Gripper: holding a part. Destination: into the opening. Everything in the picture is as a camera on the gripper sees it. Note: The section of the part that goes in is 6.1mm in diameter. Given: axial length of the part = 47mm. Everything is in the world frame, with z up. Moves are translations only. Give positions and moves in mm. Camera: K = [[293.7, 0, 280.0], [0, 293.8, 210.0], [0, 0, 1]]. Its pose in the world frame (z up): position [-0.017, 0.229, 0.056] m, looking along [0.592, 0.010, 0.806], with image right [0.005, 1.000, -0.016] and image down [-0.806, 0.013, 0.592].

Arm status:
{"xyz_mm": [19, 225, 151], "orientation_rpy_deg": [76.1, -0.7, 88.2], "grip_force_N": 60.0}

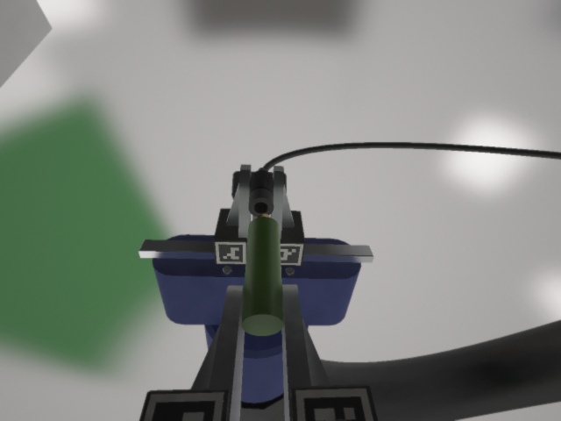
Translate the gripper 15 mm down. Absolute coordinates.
[19, 225, 136]
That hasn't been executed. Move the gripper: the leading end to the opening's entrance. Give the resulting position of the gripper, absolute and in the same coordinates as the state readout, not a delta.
[26, 223, 153]
